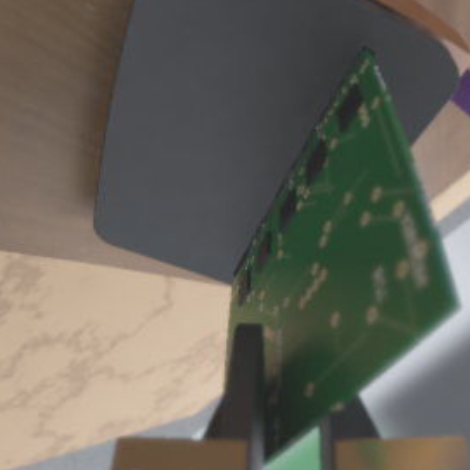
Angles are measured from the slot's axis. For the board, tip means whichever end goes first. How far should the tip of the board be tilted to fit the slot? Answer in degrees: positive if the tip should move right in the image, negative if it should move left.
+7°
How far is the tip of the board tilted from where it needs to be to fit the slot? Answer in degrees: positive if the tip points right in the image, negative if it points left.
-7°
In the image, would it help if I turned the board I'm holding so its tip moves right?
Yes
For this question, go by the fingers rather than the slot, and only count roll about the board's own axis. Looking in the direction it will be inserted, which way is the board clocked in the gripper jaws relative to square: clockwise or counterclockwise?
Clockwise
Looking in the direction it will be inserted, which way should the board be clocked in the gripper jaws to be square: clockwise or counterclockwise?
Counterclockwise
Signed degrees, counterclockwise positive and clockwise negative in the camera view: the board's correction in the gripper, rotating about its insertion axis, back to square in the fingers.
24°
